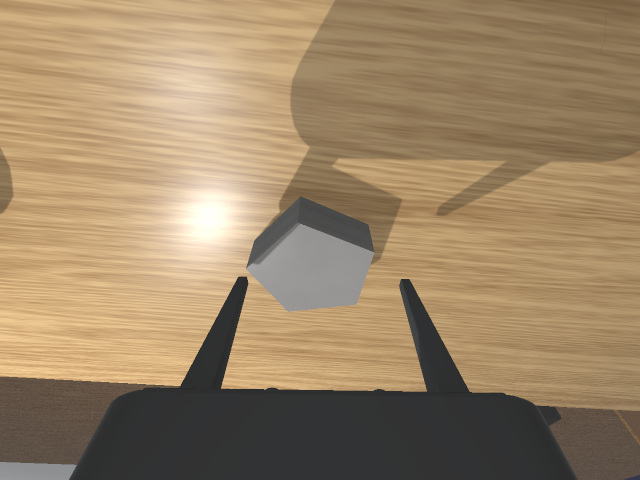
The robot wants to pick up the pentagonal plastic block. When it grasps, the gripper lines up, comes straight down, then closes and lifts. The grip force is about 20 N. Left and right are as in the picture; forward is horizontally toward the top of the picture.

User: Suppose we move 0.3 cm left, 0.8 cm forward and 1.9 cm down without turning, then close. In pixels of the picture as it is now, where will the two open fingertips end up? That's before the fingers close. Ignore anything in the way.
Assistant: (247, 244) and (389, 247)

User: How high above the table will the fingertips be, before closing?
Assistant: 1.4 cm

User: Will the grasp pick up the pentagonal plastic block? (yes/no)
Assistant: yes

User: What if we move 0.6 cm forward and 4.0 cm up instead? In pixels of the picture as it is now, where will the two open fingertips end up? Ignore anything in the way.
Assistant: (224, 342) and (424, 345)

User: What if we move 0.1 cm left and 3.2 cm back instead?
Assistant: (254, 316) and (388, 318)
